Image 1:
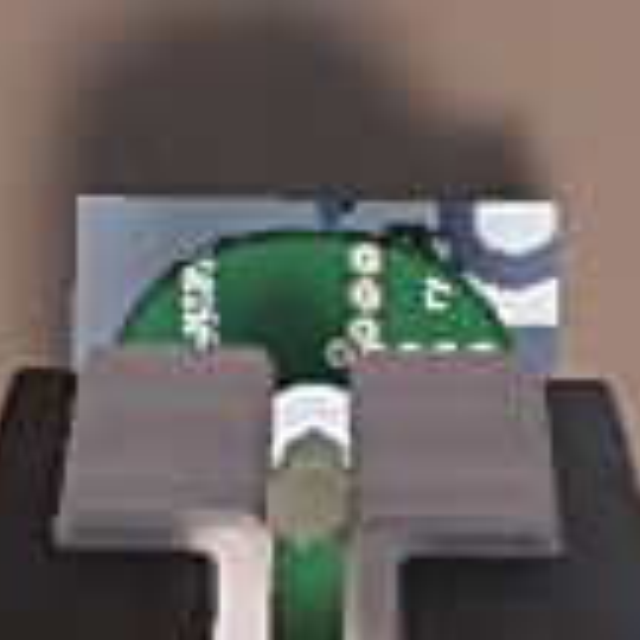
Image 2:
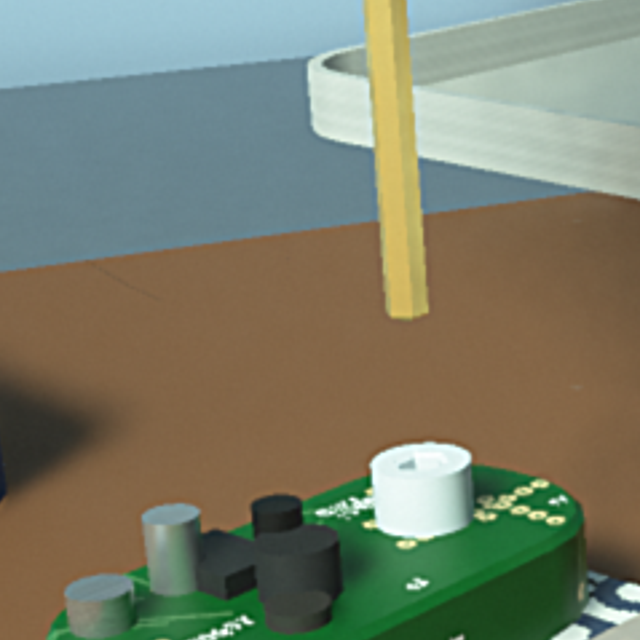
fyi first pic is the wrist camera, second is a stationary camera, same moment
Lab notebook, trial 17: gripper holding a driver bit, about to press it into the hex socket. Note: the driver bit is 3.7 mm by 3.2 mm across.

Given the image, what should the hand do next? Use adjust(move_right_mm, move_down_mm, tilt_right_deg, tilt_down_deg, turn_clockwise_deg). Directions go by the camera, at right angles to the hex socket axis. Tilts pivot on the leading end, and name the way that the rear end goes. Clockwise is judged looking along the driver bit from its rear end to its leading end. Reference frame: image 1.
adjust(0.2, -0.1, 0, 0, 0)
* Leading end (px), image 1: [309, 468]
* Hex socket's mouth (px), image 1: [313, 461]
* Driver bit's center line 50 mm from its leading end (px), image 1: [309, 493]
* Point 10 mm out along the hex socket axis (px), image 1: [313, 465]
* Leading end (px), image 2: [407, 314]
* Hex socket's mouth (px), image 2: [421, 461]
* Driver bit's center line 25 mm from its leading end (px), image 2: [386, 26]
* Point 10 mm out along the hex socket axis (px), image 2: [412, 354]
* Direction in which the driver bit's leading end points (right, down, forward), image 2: [0.01, 0.93, 0.36]
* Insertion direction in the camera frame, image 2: [0.02, 0.93, 0.36]
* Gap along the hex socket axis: 13.6 mm
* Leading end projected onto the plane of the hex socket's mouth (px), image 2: [419, 460]
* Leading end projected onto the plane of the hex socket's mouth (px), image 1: [310, 462]
